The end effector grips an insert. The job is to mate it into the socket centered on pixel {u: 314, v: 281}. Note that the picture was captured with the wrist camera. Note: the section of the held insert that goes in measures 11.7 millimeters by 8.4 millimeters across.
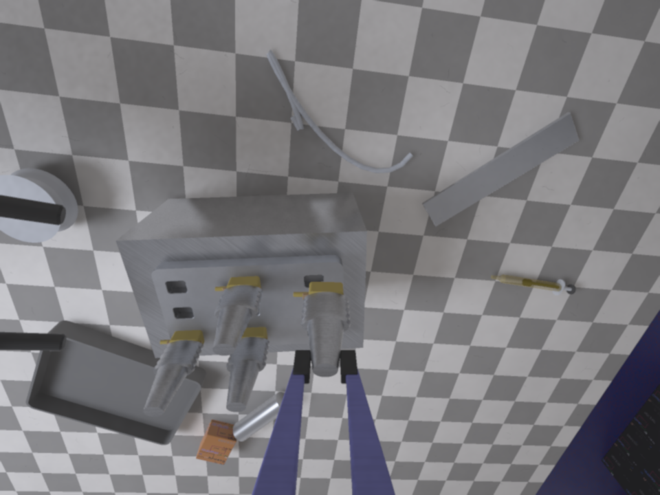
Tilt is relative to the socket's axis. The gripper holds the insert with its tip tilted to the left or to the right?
The tip is tilted to the right.
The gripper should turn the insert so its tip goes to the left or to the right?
So the tip goes to the left.
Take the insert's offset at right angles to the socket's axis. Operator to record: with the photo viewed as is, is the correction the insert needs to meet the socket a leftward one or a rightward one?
Leftward
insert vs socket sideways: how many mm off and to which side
8.1 mm, right
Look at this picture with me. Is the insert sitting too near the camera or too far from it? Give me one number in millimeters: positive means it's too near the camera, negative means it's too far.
+9.2 mm
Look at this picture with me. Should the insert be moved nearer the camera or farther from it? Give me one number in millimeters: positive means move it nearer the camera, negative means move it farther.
-9.2 mm
